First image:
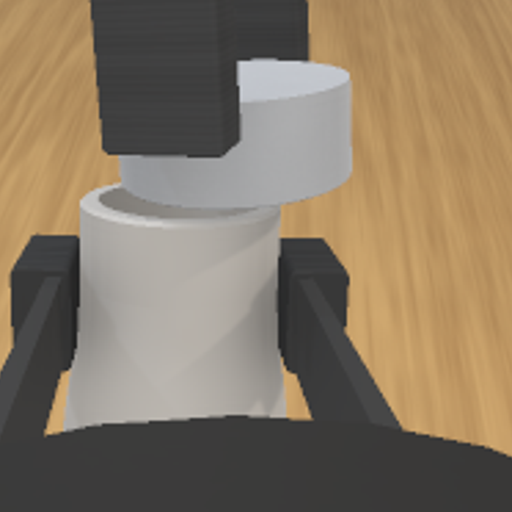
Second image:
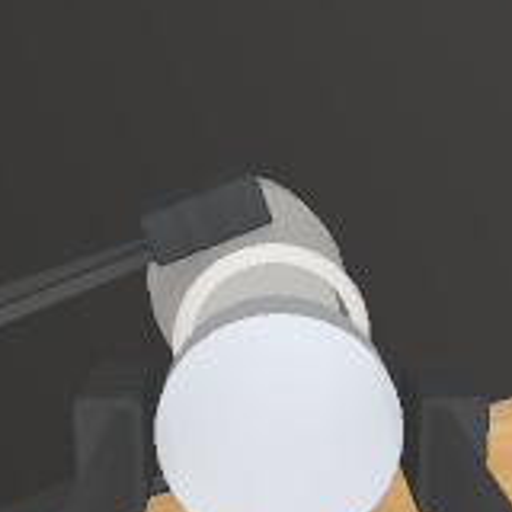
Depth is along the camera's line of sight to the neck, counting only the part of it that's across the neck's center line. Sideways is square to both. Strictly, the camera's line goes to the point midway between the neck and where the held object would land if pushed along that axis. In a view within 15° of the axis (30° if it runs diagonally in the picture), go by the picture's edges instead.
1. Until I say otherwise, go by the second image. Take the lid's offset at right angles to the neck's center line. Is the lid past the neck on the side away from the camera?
Yes

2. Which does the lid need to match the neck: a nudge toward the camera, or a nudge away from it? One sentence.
It needs a nudge toward the camera.

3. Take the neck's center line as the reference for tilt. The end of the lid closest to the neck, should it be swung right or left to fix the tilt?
It should be swung left.

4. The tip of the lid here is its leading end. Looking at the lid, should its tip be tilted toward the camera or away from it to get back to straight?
toward

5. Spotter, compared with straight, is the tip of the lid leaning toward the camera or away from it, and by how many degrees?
Away from the camera, 5°

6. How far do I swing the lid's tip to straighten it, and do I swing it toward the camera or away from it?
5°, toward the camera
